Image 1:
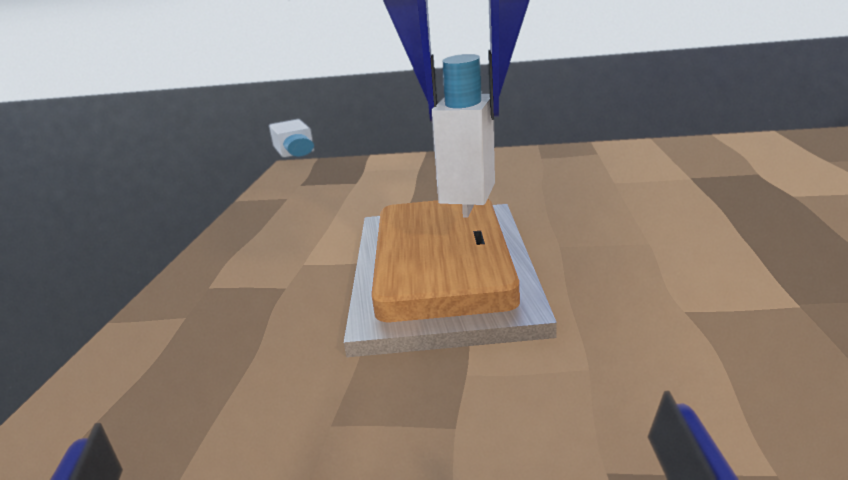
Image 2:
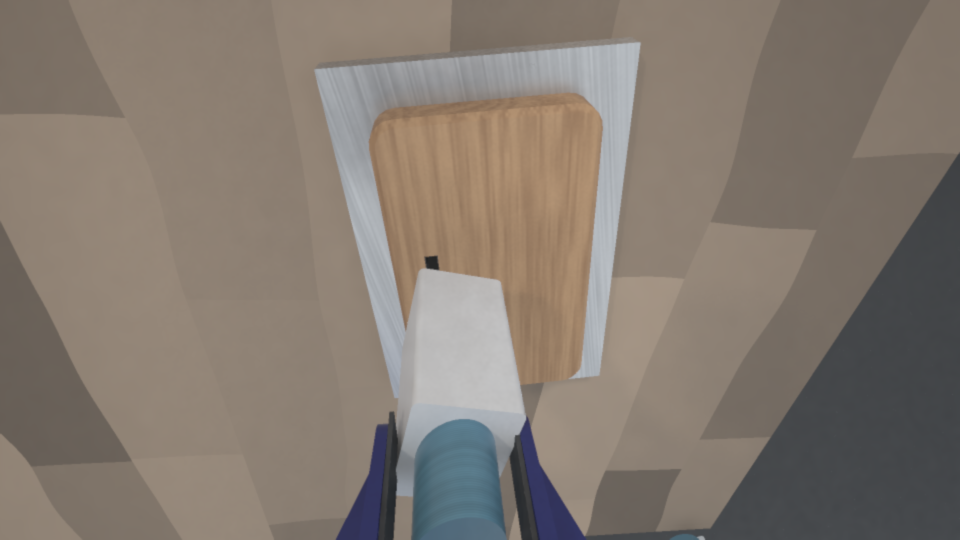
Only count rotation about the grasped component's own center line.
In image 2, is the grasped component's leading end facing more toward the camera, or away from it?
Away
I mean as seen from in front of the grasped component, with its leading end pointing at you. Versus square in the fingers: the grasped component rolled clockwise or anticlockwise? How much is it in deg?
13° anticlockwise
